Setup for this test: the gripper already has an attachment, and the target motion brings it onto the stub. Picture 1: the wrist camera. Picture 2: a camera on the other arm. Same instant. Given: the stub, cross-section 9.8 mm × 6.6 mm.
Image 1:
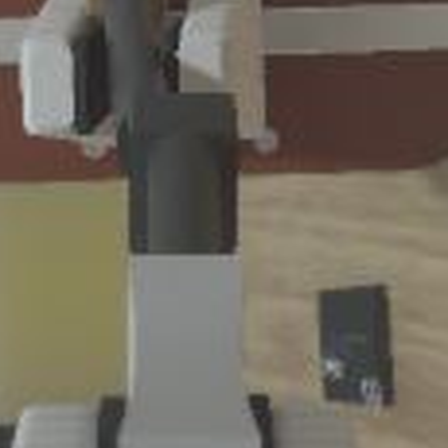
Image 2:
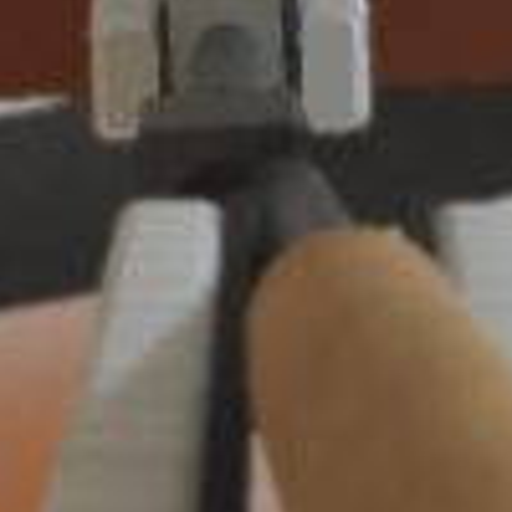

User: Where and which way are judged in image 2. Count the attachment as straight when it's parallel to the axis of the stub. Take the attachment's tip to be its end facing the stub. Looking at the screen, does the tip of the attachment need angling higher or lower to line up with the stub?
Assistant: Higher
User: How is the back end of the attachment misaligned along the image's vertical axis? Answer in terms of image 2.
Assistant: Tilted up
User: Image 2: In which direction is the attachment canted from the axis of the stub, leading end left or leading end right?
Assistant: left
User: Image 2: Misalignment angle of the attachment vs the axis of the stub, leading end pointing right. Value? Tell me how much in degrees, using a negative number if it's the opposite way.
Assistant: -4
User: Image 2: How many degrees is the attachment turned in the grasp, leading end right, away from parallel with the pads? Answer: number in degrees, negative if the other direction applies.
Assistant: 0
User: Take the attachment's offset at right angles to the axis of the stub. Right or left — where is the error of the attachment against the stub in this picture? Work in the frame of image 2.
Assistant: Left
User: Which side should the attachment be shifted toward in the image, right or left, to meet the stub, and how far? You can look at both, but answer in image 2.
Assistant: Right, 4.3 mm
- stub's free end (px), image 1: (145, 146)
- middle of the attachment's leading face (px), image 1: (182, 151)
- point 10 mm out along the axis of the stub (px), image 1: (151, 189)
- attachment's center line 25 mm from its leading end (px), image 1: (183, 249)
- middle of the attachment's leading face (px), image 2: (224, 229)
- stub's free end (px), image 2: (284, 225)
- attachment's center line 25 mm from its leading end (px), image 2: (226, 147)
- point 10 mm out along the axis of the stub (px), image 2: (272, 202)
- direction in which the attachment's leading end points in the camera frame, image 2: [0.03, 0.11, -0.99]
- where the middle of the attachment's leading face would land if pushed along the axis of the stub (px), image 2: (225, 232)
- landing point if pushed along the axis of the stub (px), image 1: (181, 146)
